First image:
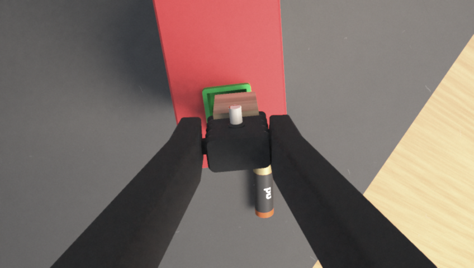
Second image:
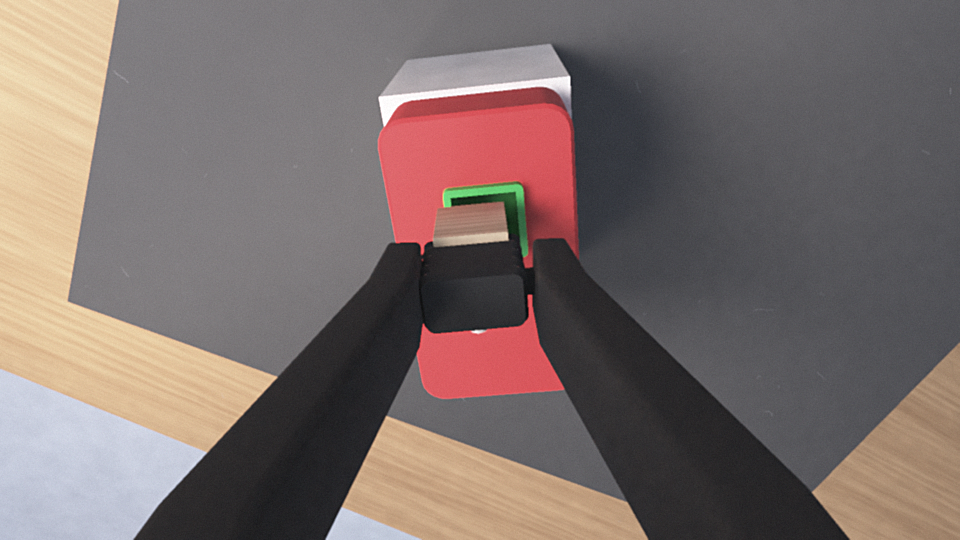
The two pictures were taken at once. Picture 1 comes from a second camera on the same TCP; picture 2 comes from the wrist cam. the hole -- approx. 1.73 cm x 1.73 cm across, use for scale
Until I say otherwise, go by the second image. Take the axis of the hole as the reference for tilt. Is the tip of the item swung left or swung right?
It's swung left.

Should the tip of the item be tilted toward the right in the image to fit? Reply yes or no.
yes

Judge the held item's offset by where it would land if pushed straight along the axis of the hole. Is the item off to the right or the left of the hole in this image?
The left

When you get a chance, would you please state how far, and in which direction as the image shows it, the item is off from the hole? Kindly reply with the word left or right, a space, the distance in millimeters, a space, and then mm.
left 3.3 mm

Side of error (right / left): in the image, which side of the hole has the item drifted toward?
Left

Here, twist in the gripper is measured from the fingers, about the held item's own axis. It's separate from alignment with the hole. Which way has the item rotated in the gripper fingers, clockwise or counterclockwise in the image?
Counterclockwise

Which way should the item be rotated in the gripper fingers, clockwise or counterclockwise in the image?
Clockwise

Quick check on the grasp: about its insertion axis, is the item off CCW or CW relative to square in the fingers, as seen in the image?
CCW

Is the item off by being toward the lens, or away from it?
Away from the lens, 1.1 mm.

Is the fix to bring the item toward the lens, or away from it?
Toward the lens, 1.1 mm.

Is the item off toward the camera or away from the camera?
away from the camera

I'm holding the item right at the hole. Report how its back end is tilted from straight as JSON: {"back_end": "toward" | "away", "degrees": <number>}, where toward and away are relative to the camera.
{"back_end": "toward", "degrees": 2}
